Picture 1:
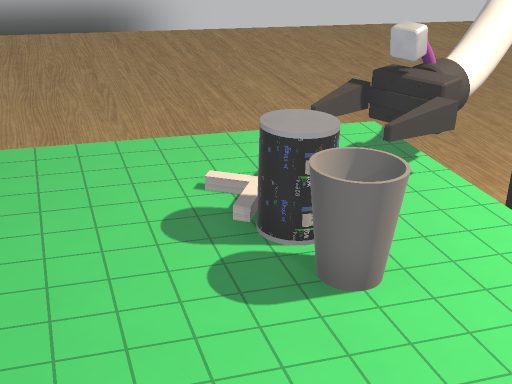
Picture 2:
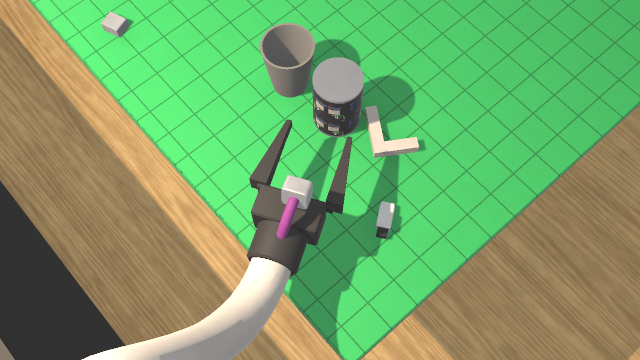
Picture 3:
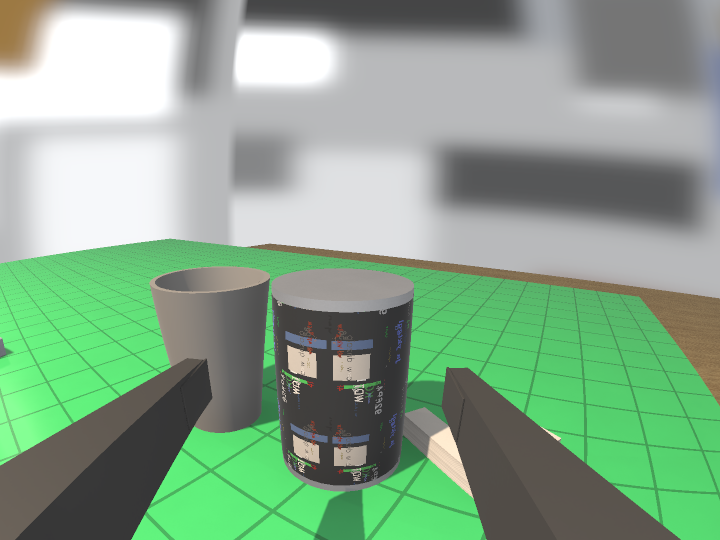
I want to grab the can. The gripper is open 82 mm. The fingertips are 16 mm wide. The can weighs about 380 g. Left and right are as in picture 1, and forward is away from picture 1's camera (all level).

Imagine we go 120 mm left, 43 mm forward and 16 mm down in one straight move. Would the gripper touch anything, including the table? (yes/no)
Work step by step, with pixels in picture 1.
Path of the gripper's tip: (348, 123) to (230, 122)
Height above the table: 91 mm to 75 mm
Nothing is in the way.
Answer: no
